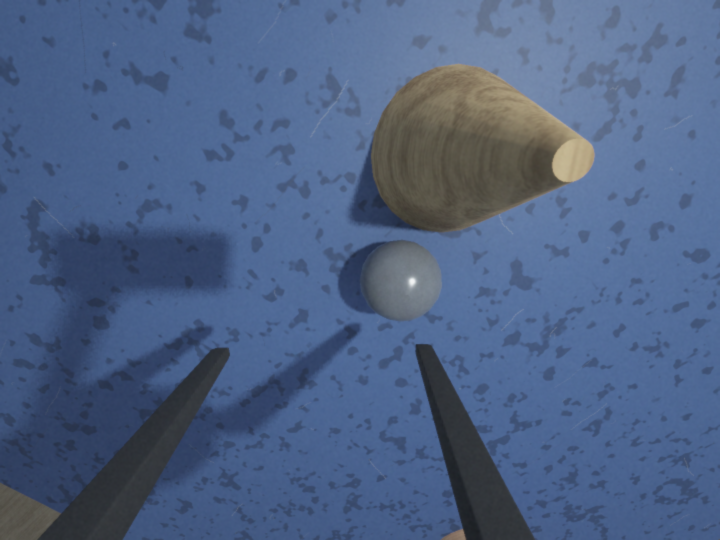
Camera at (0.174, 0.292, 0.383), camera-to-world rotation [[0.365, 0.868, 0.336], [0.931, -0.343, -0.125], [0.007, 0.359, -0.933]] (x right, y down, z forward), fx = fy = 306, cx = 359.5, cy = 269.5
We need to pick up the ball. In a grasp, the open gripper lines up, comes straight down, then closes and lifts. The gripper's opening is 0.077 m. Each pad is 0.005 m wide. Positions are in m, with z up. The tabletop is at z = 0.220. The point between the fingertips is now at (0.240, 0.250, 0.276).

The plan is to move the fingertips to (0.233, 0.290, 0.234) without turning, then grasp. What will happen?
It's held firmly, and lifts cleanly.

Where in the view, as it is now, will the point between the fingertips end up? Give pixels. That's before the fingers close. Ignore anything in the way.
(396, 266)
